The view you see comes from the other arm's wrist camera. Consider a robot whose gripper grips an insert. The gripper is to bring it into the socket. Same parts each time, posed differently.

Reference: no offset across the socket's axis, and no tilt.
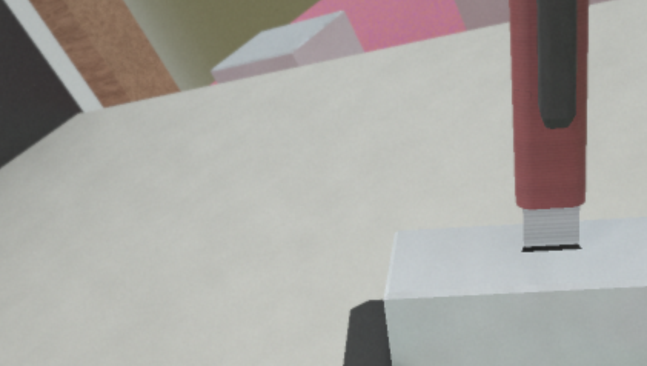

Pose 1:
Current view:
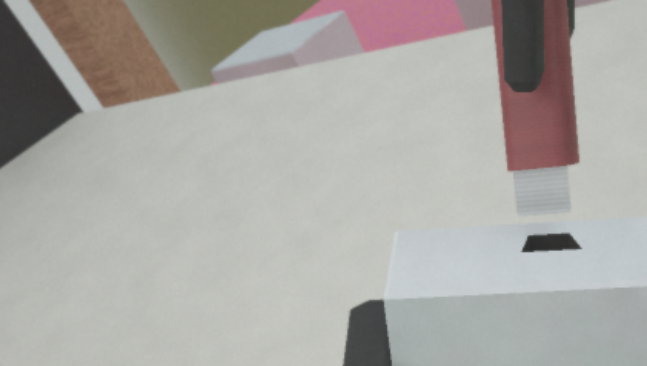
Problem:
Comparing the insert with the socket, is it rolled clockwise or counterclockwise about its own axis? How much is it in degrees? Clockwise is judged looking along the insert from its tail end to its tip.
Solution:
Clockwise, 17°

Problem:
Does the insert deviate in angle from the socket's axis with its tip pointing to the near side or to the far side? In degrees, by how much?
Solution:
Near side, 20°

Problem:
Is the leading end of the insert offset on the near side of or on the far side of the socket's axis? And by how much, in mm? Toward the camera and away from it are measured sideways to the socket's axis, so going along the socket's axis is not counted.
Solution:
Far side, 2 mm

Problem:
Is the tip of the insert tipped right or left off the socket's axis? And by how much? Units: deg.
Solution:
Right, 4°
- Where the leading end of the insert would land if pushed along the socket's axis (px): (547, 236)
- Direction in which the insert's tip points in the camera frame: [0.11, 0.97, 0.21]

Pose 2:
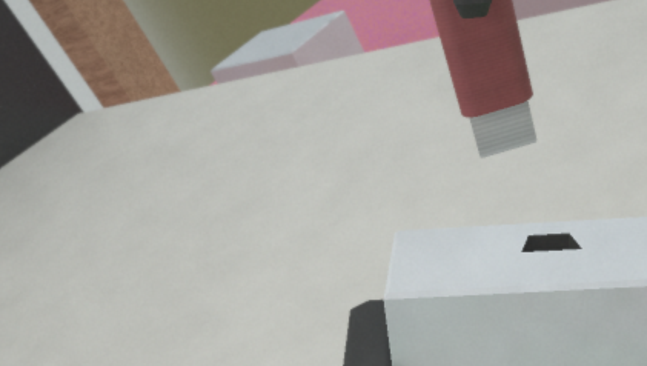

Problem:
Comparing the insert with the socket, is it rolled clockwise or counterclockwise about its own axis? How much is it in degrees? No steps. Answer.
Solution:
Counterclockwise, 5°

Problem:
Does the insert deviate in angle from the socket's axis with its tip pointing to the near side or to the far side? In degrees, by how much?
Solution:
Far side, 5°

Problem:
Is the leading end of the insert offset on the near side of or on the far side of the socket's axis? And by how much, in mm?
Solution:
0 mm

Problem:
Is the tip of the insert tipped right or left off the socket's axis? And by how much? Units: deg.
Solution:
Right, 11°
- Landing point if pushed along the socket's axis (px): (510, 245)
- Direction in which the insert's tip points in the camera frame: [0.27, 0.77, 0.57]

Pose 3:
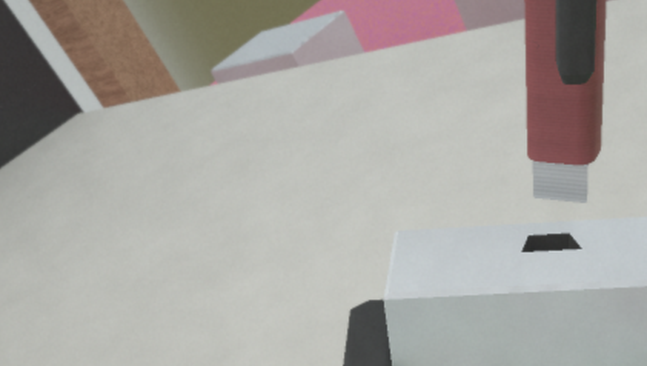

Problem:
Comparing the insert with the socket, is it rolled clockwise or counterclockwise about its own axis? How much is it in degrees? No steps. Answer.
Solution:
Clockwise, 19°

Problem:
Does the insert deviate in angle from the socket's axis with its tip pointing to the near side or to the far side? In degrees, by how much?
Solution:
Far side, 3°

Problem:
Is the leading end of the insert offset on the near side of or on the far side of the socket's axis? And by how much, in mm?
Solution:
Far side, 4 mm

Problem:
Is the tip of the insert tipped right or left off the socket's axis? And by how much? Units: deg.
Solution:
0°
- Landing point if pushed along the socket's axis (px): (563, 230)
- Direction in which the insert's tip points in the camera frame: [0.07, 0.81, 0.58]

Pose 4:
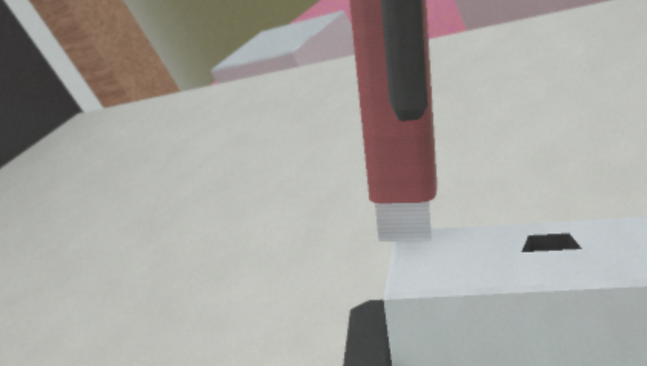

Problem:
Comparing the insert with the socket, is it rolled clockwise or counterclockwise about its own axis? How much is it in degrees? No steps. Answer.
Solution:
Clockwise, 3°

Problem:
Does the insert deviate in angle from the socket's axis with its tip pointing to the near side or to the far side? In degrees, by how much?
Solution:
Near side, 4°

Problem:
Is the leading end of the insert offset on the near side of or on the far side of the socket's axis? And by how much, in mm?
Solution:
Far side, 4 mm

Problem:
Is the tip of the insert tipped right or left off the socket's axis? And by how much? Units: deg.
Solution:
Left, 1°
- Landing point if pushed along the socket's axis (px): (407, 240)
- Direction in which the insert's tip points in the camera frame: [0.05, 0.88, 0.48]
